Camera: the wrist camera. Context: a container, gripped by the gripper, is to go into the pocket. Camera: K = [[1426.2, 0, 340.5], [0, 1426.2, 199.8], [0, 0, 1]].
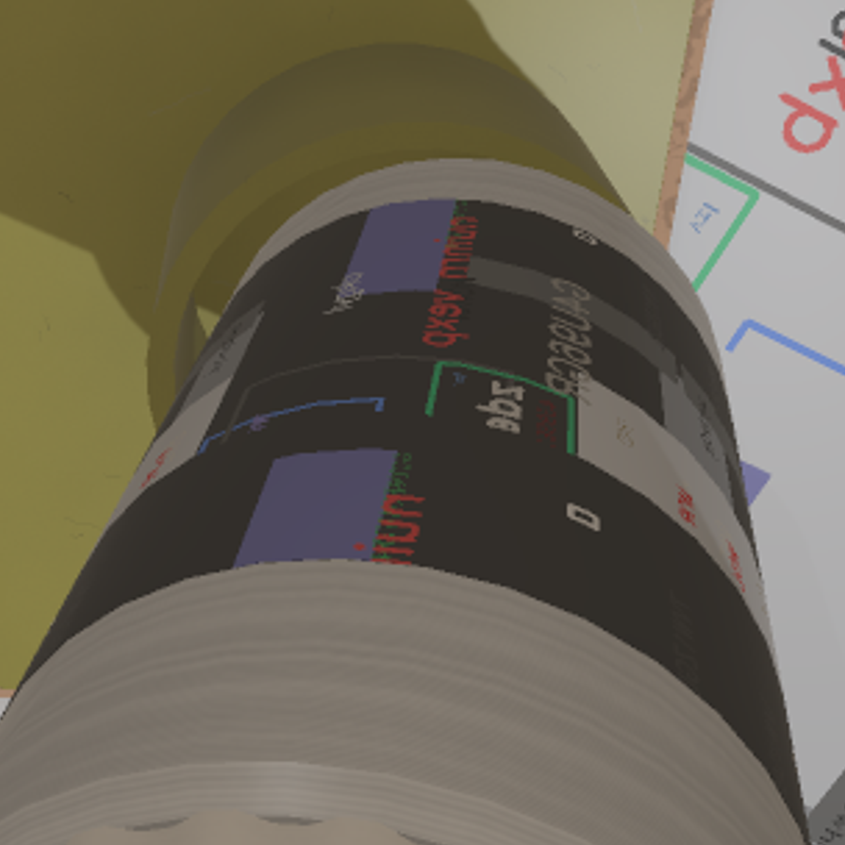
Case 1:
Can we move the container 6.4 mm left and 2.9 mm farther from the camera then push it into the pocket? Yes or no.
No. Tilt the container's tail end 12 degrees right, pivoting on its leading end. Then make that move, and push it straight in.
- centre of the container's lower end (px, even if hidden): (465, 387)
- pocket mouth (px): (414, 376)
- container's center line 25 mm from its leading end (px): (448, 491)
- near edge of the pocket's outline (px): (362, 156)
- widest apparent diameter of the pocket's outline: 478 px
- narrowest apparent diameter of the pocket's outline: 425 px
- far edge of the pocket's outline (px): (461, 572)
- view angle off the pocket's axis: 28 degrees
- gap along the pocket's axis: 11.8 mm
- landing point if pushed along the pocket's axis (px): (455, 348)
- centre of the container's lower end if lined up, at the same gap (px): (422, 417)
